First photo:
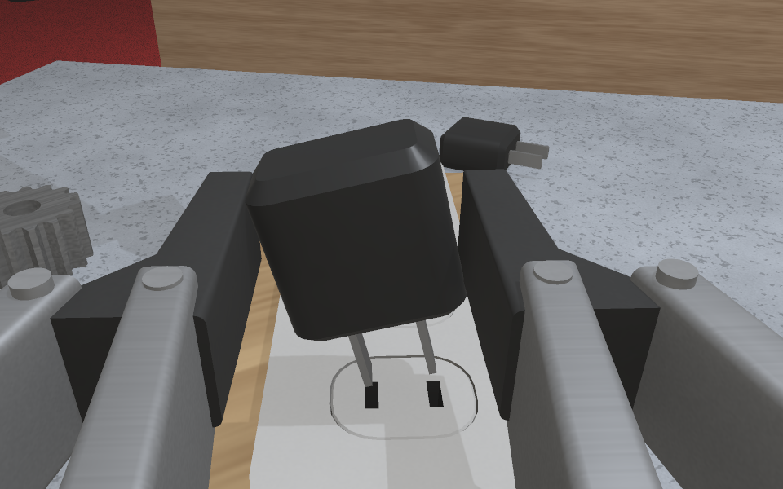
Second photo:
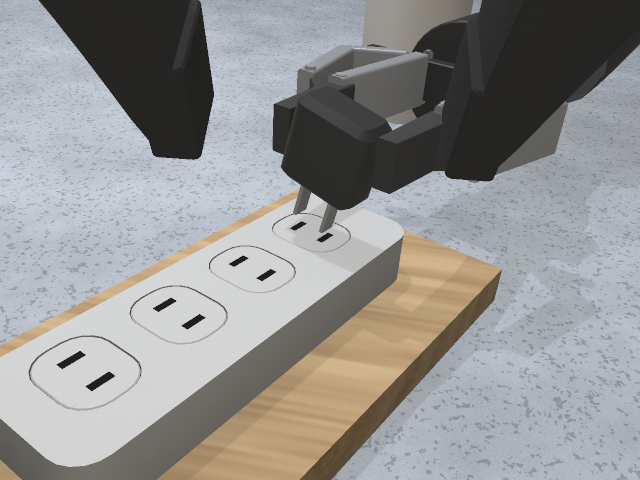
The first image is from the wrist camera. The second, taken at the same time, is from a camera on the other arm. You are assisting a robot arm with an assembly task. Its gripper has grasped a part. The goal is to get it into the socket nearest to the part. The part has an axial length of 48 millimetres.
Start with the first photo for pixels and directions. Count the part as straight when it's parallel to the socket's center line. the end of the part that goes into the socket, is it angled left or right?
right
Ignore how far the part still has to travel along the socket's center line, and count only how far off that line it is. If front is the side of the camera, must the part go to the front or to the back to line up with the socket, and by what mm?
To the front, 0.9 mm.
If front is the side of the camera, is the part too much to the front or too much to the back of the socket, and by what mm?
Too much to the back, 0.9 mm.
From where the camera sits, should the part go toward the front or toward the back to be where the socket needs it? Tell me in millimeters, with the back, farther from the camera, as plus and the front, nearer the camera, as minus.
-0.9 mm
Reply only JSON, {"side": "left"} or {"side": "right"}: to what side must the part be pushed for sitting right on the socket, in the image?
{"side": "right"}
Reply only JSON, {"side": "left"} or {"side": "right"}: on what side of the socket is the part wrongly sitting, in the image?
{"side": "left"}
